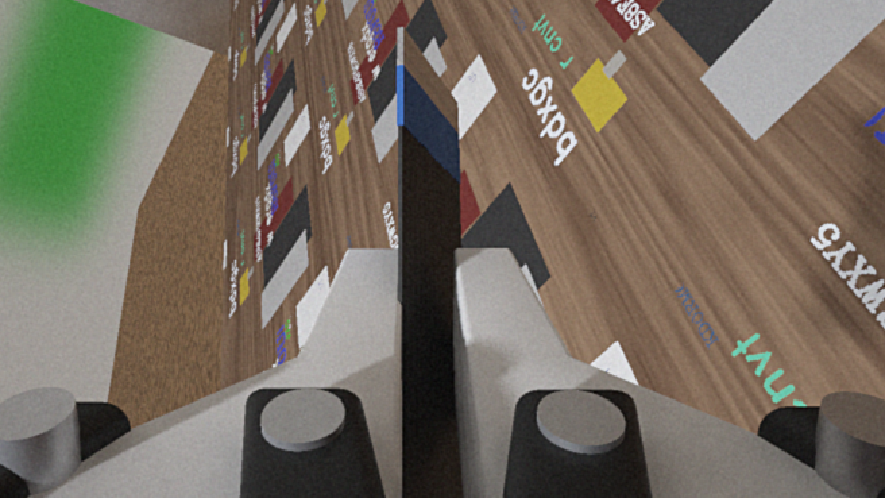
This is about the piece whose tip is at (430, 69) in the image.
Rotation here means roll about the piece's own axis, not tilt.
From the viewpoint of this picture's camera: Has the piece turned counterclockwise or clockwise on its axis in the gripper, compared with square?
Counterclockwise
